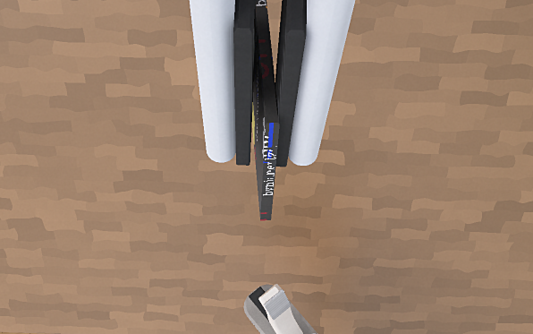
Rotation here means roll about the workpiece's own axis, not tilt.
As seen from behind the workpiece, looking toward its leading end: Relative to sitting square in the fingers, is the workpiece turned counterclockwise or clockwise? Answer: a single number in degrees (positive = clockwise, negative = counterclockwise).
-6.3
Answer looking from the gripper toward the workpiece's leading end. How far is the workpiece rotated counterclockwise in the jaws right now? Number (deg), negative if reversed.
6.3
